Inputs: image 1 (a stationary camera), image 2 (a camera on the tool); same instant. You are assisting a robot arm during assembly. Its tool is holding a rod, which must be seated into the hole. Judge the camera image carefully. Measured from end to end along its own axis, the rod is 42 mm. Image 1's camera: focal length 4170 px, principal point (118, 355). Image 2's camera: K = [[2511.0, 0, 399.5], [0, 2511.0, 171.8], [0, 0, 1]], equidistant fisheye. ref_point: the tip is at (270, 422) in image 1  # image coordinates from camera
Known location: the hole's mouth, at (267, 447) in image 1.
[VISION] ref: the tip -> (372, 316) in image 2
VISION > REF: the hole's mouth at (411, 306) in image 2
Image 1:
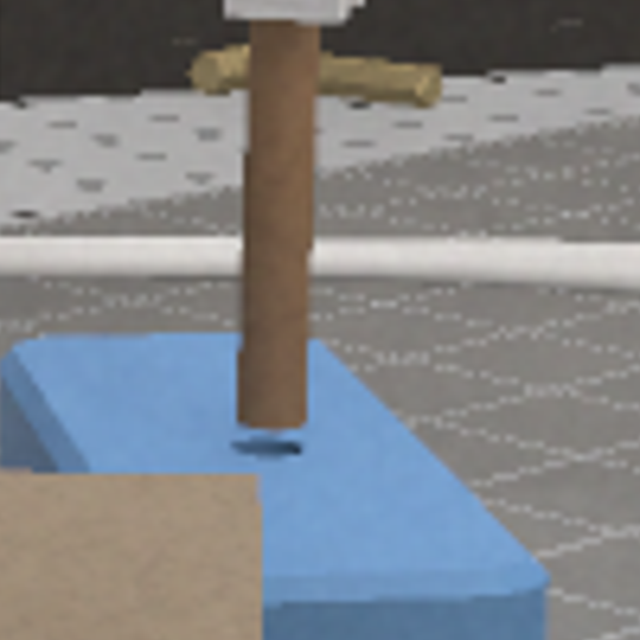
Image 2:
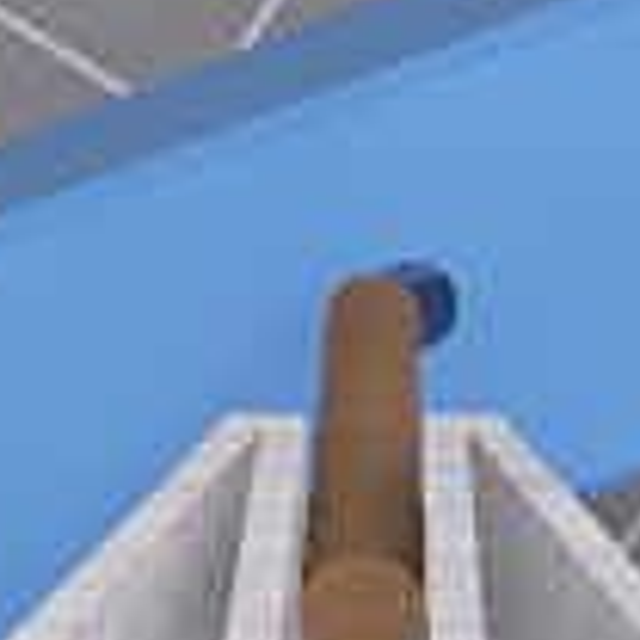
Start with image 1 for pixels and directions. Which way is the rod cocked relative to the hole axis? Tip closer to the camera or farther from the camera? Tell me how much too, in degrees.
0°

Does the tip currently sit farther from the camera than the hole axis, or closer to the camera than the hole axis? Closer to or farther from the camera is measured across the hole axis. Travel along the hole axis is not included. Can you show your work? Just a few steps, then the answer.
Image 1: tip at (270, 422), hole at (267, 447)
Image 2: tip at (372, 316), hole at (411, 306)
Let g be the gap along the axis, d the offset away from image 1's camera, and s the offset to the right in image 1
s ≈ 0.2 mm
In image 1 it looks 1.9 mm out along the axis: 0.97 g + 0.24 d = 1.9
In image 2 it looks -2.3 mm across the axis (right is positive): -0.99 d - 0.13 s = -2.3
Solving: g = 1.4 mm, d = 2.3 mm
Answer: Farther
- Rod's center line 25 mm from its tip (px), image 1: (282, 95)
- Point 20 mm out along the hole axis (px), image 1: (272, 186)
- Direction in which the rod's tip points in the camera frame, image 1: [-0.03, 0.98, 0.22]
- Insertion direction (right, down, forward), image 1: [-0.01, 0.98, 0.22]
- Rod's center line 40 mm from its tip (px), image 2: (362, 592)
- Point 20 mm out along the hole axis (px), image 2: (415, 425)
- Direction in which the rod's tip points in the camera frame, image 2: [0.00, -0.24, 0.97]
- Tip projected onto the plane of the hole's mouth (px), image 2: (372, 309)
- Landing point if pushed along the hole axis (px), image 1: (270, 440)

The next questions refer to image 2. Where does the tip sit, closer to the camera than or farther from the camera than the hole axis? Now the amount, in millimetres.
Farther, 0.1 mm

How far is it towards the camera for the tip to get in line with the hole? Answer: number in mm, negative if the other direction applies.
0.1
